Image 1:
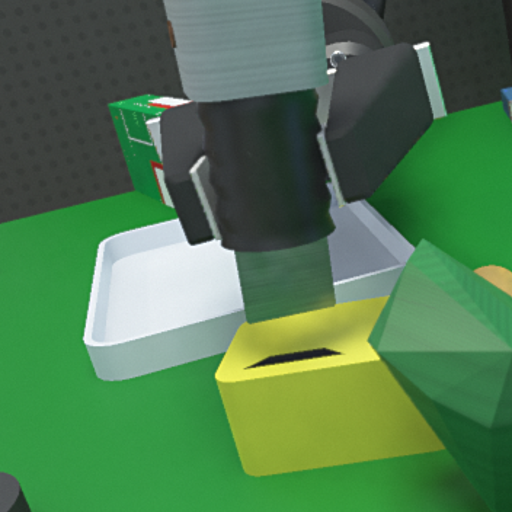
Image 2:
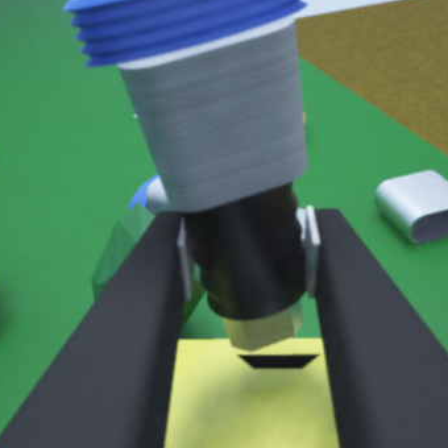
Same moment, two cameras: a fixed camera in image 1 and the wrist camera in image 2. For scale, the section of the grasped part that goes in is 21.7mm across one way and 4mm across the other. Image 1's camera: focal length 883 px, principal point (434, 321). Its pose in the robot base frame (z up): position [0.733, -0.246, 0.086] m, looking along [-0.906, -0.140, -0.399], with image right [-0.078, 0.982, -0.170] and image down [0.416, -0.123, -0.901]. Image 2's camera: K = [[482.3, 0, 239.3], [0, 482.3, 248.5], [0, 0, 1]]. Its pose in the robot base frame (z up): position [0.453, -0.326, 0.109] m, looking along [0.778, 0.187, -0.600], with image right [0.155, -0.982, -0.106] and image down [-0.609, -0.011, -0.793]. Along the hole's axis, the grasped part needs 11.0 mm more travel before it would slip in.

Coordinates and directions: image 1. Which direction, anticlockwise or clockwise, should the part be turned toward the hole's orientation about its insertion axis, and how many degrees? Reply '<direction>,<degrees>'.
clockwise,21
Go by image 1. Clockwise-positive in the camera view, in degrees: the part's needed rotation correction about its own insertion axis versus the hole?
21°
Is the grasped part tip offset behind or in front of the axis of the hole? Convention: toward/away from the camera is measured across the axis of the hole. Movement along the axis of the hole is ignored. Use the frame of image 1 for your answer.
Behind
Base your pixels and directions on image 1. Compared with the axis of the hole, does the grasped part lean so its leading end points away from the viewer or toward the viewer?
Away
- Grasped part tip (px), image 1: (290, 312)
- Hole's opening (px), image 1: (295, 356)
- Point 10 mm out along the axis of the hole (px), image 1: (285, 319)
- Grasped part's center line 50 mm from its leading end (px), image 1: (257, 102)
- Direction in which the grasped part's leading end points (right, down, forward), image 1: [0.08, 0.91, 0.41]
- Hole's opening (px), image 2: (277, 361)
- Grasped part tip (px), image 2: (270, 340)
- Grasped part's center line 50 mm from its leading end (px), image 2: (233, 182)
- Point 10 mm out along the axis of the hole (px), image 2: (275, 338)
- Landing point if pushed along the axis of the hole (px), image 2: (273, 365)
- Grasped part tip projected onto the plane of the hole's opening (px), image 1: (301, 353)
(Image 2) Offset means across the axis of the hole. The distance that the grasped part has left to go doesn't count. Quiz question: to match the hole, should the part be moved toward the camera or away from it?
Away from it
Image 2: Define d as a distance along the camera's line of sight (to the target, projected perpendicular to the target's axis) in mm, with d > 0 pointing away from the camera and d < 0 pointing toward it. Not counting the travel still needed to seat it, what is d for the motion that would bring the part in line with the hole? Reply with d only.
1
